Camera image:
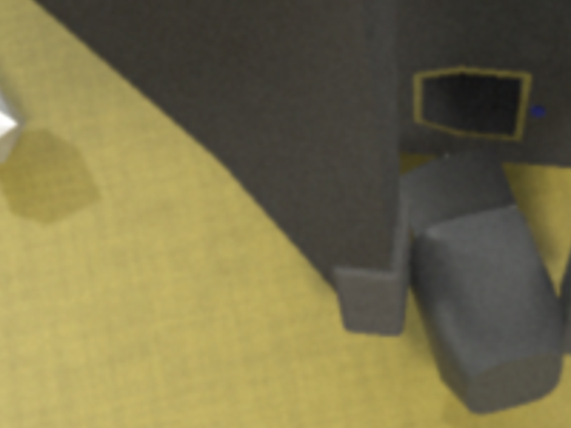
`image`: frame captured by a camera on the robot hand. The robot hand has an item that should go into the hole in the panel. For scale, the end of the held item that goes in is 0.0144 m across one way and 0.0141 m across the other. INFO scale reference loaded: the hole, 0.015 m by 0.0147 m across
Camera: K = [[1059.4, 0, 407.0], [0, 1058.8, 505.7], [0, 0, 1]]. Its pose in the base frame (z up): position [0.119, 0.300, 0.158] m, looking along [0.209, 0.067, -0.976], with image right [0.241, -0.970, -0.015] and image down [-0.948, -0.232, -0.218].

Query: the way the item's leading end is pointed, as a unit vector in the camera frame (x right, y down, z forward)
[-0.27, -0.89, 0.38]
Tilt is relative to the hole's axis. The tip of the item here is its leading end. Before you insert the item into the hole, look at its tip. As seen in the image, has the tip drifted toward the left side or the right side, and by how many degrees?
The left side, 21.8 degrees
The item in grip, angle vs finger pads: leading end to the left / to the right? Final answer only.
Left
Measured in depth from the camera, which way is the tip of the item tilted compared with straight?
Away from the camera
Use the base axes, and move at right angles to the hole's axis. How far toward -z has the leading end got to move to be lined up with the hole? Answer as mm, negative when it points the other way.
2
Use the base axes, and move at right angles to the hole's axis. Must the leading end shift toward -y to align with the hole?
Yes
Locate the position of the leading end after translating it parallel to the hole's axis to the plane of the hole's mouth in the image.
(455, 92)
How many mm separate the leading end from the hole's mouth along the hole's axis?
16 mm
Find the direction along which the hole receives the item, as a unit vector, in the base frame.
[0.99, 0.13, 0.00]
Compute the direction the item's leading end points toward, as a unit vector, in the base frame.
[0.85, 0.49, -0.17]
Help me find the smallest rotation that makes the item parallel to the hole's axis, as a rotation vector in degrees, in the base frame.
[1, -10, -22]
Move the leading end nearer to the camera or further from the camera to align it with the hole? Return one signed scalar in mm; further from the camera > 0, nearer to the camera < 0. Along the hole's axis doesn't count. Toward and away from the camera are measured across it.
2
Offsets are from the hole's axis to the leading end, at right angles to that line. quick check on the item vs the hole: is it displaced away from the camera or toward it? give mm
toward the camera, 2 mm
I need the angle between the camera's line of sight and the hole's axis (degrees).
56.5°
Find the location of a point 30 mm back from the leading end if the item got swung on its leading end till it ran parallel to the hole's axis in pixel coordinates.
(420, 388)
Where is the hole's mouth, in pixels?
(469, 103)
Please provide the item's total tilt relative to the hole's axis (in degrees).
24.5°
